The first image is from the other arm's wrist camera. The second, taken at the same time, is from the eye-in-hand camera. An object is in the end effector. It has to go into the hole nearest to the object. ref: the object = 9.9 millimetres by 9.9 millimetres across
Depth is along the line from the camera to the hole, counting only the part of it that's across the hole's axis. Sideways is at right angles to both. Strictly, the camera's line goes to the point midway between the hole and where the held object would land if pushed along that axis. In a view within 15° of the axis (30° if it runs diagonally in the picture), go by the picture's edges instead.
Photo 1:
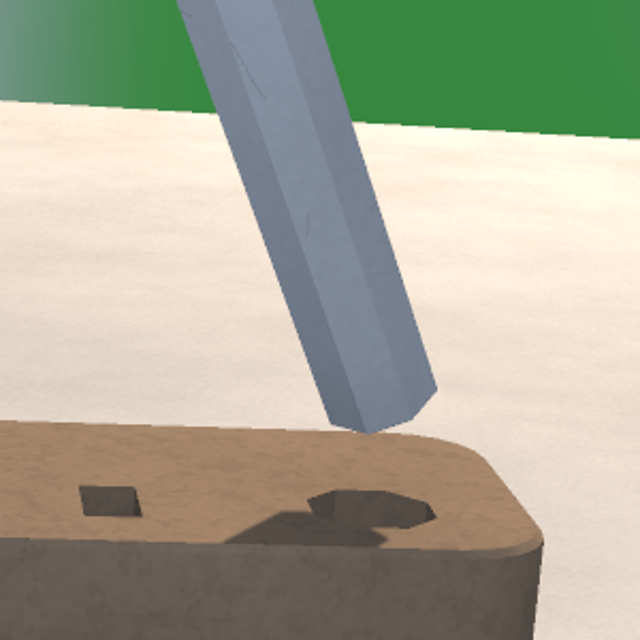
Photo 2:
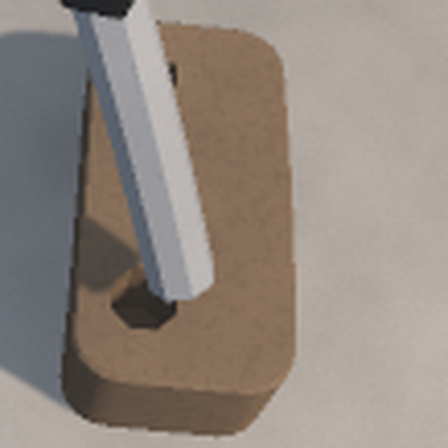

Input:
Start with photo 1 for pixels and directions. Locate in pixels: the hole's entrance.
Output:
[371, 508]
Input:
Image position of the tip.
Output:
[380, 396]
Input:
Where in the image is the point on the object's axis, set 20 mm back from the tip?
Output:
[320, 219]
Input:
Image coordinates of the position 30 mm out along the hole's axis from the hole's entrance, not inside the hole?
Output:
[401, 171]
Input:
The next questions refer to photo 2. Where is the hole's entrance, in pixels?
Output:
[144, 298]
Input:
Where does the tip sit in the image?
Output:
[182, 280]
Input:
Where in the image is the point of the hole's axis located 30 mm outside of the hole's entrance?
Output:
[176, 202]
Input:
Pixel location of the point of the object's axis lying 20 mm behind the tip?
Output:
[156, 174]
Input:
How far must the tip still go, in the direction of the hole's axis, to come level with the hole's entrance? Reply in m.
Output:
0.0091 m
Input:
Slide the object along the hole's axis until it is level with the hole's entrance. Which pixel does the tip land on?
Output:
[172, 306]
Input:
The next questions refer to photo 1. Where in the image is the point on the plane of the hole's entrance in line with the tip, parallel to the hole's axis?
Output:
[372, 493]
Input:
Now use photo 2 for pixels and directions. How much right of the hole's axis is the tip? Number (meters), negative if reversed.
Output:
+0.0047
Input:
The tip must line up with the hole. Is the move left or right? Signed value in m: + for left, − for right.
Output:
+0.0047
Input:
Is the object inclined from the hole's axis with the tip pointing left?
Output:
No
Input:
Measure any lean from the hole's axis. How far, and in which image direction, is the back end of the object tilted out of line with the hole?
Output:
26° to the left
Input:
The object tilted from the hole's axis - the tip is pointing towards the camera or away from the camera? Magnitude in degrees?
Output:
18° towards
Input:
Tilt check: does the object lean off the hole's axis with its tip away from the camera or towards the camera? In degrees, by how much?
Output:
18° towards
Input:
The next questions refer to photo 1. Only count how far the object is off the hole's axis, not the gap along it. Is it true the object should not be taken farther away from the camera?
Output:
Yes
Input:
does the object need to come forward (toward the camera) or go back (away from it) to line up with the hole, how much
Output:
forward, 4.8 mm
